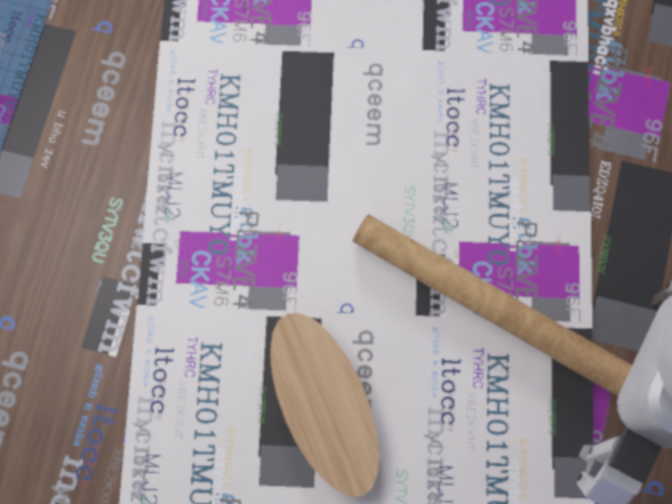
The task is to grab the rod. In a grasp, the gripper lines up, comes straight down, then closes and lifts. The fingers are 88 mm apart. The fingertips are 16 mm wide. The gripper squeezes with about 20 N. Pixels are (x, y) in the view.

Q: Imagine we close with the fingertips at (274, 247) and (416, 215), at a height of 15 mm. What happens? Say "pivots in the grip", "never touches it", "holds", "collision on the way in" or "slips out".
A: slips out
